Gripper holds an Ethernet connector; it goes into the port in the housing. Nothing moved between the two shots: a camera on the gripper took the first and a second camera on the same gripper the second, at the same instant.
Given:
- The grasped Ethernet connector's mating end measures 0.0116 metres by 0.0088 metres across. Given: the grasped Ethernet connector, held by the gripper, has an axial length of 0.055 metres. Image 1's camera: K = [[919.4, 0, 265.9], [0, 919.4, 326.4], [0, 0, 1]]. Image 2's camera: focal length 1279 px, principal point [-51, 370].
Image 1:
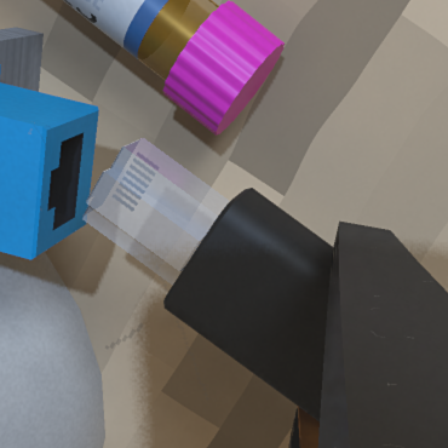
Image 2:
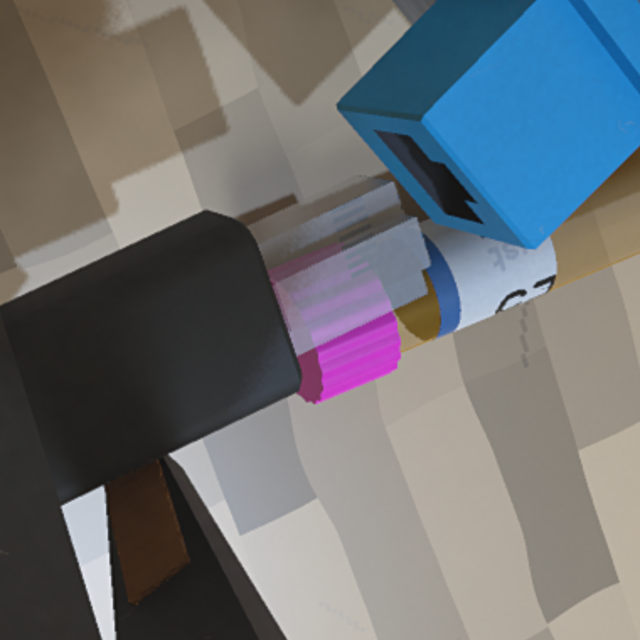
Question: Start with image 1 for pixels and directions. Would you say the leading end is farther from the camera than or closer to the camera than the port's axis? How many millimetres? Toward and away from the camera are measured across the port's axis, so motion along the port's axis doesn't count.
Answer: 0.1 mm closer
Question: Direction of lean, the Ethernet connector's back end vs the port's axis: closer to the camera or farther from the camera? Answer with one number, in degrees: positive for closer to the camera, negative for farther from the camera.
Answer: -5.8
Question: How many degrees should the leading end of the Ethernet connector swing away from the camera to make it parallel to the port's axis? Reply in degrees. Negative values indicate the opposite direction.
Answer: +5.8
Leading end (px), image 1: [111, 177]
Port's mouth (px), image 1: [68, 181]
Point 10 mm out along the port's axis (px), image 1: [139, 199]
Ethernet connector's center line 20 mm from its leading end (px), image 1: [235, 268]
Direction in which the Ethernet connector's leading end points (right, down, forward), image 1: [-0.81, -0.59, 0.00]
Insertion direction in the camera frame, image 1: [-0.96, -0.26, 0.14]
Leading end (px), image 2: [394, 232]
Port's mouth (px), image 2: [428, 176]
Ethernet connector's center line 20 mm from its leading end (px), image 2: [209, 320]
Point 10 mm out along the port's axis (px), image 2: [353, 253]
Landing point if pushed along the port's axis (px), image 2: [436, 189]
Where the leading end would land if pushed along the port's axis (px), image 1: [71, 167]
